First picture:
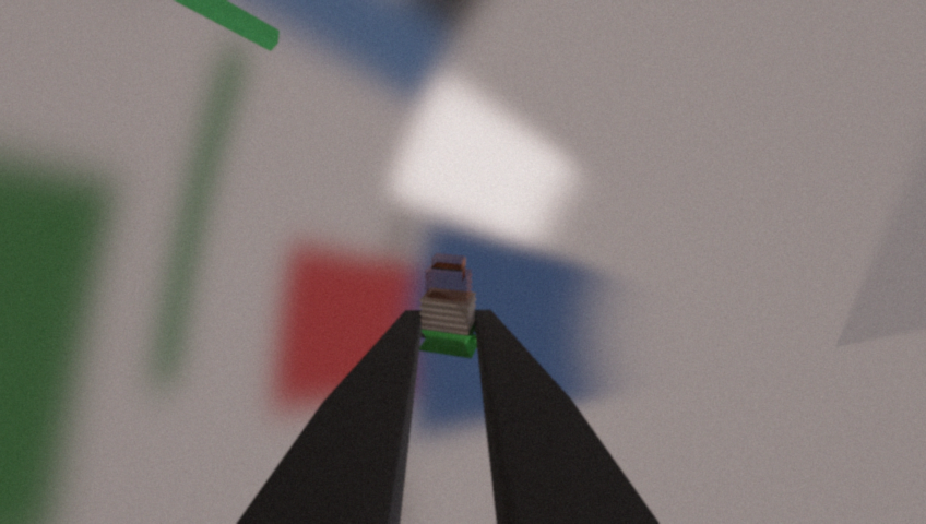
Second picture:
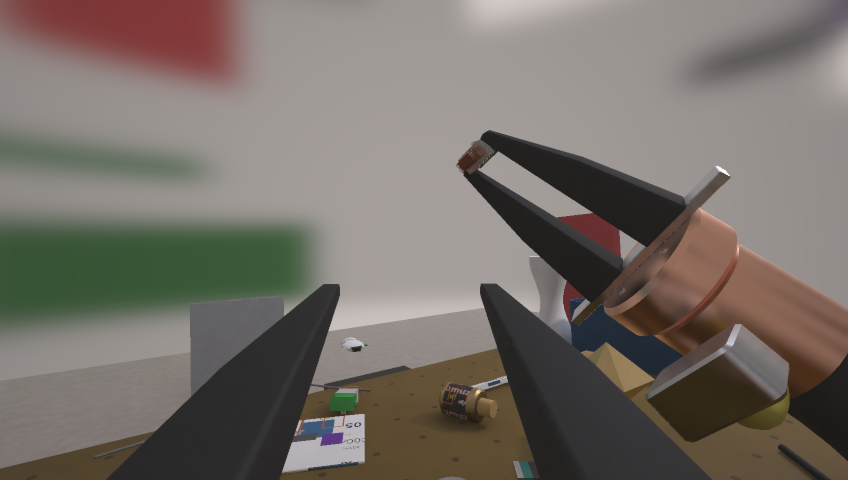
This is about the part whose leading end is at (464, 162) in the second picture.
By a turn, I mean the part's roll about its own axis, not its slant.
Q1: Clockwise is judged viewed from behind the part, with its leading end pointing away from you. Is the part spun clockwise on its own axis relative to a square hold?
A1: no

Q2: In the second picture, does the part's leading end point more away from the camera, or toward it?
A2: toward
